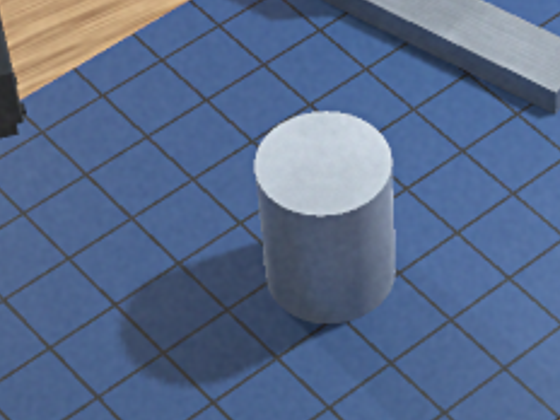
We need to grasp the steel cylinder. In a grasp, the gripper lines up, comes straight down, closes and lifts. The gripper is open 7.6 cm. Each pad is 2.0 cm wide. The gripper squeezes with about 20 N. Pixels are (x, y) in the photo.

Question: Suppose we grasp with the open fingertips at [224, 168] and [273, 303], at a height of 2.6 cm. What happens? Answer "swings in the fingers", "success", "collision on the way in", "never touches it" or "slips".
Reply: slips
